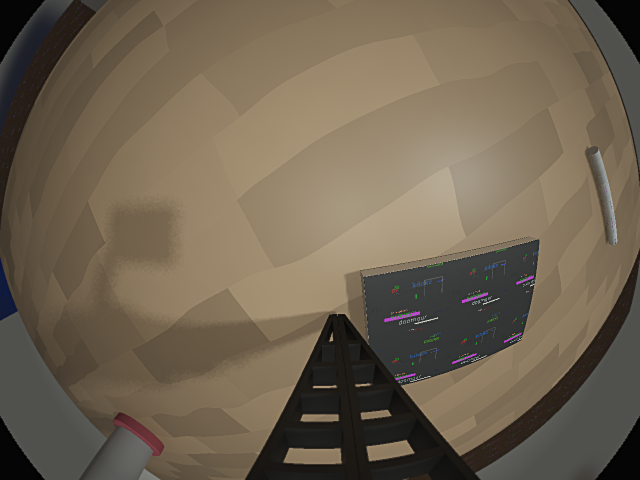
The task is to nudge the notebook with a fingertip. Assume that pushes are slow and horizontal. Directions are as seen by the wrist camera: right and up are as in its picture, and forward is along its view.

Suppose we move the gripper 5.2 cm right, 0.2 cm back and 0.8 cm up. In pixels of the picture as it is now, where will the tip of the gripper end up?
(423, 304)

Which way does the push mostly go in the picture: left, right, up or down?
right

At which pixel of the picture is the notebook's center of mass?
(464, 316)

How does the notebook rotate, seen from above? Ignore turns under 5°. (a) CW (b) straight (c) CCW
a
